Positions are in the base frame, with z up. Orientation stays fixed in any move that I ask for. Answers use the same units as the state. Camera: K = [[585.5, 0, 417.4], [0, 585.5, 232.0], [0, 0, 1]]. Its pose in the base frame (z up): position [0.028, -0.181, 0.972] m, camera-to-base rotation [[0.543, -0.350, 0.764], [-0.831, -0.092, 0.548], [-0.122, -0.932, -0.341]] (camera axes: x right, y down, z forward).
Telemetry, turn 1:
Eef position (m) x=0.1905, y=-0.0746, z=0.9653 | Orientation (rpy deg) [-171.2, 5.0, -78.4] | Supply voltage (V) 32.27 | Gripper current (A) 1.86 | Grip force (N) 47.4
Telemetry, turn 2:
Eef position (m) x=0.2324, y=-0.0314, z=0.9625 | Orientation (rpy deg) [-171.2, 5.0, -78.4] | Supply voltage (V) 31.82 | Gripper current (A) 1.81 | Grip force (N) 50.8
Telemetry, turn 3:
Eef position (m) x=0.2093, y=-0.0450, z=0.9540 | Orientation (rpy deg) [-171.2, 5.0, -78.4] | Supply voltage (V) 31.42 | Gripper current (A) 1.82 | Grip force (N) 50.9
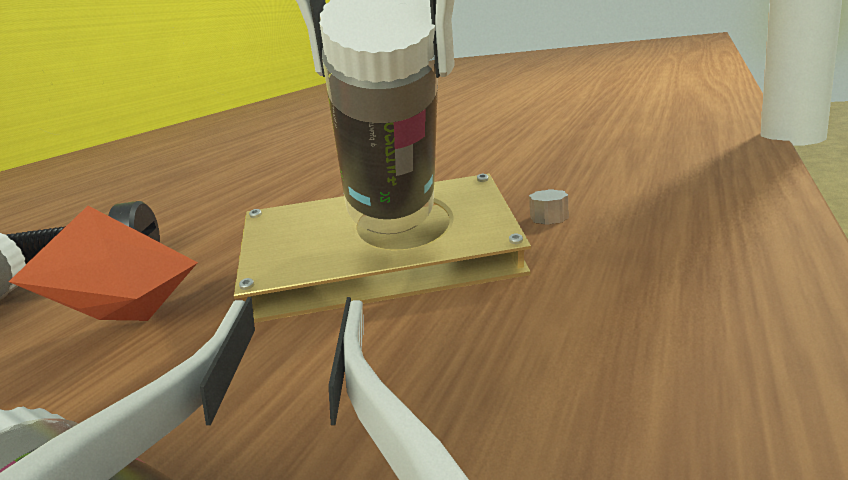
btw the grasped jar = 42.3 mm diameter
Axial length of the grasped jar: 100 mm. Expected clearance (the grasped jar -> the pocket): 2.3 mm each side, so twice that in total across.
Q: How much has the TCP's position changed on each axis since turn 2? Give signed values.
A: x=-0.0231, y=-0.0136, z=-0.0085
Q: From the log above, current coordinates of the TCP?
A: x=0.2093, y=-0.0450, z=0.9540
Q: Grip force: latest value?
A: 50.9 N
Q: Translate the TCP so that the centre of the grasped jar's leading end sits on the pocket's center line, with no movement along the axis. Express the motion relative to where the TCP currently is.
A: x=0.0070, y=-0.0013, z=0.0011
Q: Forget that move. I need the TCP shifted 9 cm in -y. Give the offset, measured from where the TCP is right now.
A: x=0.0000, y=-0.0900, z=0.0000
